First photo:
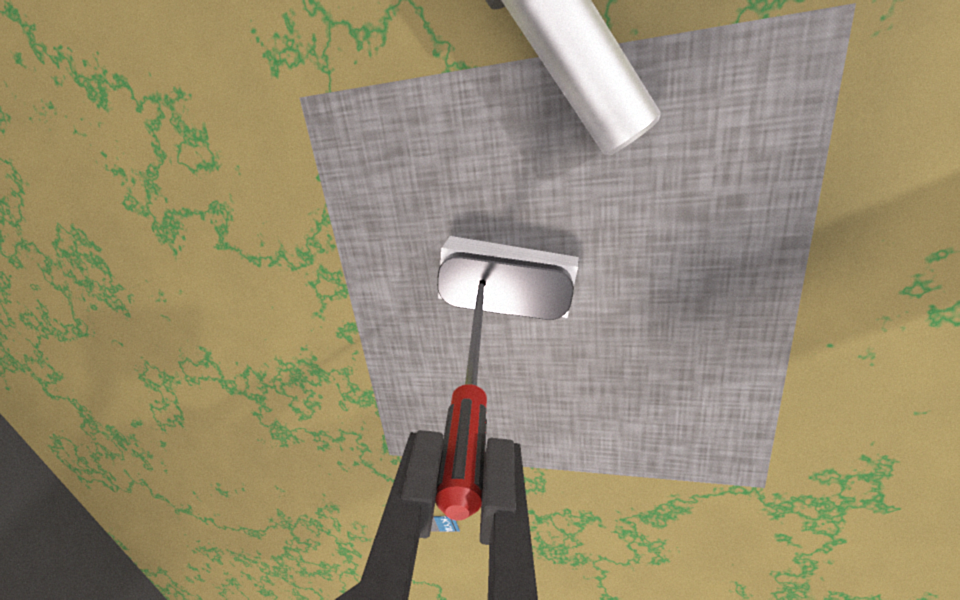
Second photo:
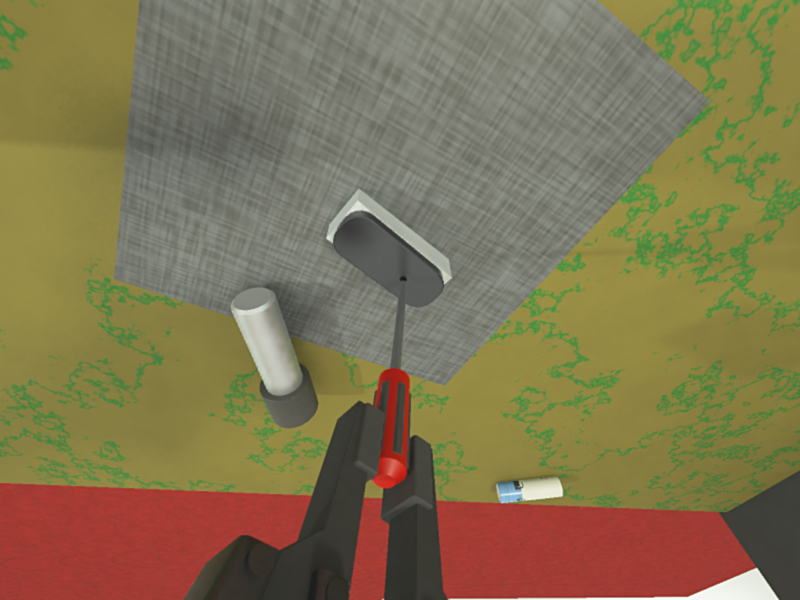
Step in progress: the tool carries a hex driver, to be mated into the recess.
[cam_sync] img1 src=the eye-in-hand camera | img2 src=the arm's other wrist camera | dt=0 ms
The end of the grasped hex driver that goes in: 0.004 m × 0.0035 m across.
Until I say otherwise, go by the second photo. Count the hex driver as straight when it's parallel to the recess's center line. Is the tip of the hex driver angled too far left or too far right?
Too far right
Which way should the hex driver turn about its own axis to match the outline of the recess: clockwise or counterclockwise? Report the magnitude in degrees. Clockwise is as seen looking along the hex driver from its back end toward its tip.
Unclear from this view: probably between 14° clockwise and 17° counterclockwise. A closer look or another angle would help.
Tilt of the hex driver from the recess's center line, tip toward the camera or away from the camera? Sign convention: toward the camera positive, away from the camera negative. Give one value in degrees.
-6
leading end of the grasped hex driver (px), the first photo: (481,286)
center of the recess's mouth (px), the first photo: (482,282)
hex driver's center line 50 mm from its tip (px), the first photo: (475,344)
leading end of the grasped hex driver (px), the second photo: (403,283)
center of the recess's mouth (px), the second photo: (403,279)
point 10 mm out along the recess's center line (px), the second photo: (403,288)
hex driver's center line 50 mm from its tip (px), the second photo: (398,333)
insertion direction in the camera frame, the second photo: [0.02, -0.57, 0.82]
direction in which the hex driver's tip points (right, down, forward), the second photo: [0.05, -0.47, 0.88]
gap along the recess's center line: 5 mm
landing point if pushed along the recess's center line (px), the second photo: (403,279)
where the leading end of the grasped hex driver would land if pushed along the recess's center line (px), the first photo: (482,283)
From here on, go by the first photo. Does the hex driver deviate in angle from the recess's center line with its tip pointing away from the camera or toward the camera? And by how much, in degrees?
toward, 2°
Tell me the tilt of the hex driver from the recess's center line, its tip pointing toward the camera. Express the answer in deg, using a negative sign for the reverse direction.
2
